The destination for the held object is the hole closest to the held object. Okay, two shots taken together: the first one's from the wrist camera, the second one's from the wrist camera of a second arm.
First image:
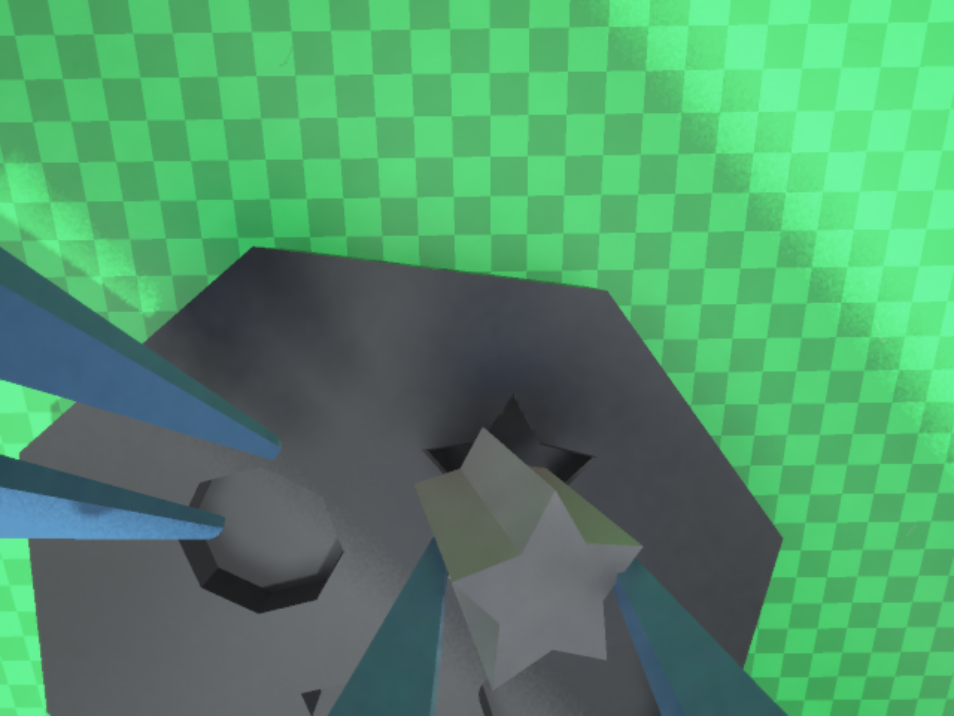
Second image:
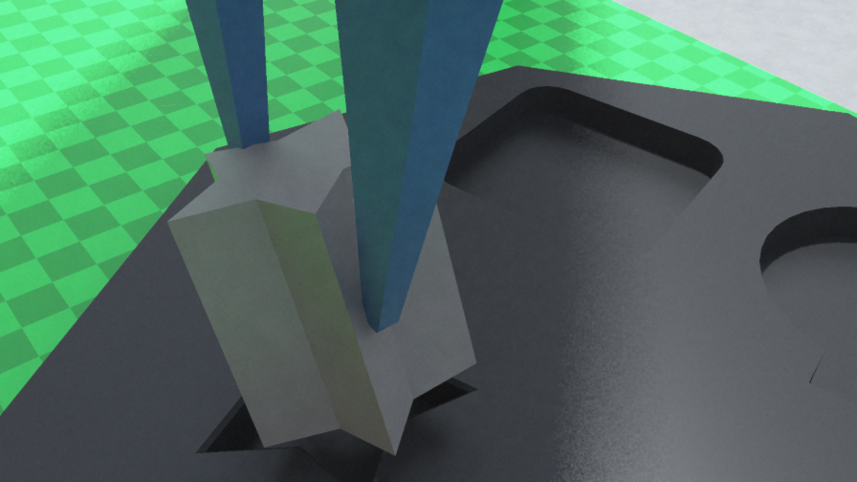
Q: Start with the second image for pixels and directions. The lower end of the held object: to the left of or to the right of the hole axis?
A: Right
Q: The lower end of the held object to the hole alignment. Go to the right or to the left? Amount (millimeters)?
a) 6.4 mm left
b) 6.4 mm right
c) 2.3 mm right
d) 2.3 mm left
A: a
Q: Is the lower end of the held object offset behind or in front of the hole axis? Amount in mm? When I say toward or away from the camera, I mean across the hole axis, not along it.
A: 6.3 mm in front
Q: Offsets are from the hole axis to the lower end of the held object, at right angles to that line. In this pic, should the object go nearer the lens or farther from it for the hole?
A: Farther
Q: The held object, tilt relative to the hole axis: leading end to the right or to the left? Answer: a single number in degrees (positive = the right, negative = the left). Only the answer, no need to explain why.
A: 13
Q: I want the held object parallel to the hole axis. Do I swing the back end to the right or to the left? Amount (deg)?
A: 13 degrees right
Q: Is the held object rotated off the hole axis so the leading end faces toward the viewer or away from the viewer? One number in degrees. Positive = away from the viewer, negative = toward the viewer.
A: -12
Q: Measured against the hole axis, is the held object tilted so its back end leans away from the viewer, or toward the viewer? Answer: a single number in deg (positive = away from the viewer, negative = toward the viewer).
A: 12
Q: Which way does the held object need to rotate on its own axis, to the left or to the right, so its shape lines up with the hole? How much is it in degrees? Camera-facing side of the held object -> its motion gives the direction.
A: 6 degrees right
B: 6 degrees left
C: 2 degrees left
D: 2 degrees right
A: C
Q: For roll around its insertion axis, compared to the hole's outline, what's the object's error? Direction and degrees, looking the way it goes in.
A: Counterclockwise 2°
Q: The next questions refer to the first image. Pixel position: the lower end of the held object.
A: (483,497)
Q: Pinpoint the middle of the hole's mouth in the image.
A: (508,480)
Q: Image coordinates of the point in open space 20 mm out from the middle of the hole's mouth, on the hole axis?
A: (513,514)
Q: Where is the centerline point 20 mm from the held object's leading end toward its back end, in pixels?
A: (504,527)
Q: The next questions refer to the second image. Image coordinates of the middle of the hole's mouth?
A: (332,385)
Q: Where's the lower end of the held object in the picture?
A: (363,384)
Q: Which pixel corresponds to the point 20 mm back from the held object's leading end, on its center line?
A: (336,302)
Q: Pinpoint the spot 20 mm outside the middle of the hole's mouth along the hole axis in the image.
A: (328,317)
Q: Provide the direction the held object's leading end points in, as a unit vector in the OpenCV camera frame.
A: [0.22, 0.85, 0.48]
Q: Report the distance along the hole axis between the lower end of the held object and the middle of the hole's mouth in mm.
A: 7.1 mm
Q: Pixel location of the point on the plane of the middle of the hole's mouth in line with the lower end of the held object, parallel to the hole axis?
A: (364,406)
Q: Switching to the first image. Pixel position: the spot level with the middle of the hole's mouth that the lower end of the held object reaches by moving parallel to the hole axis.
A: (482,485)
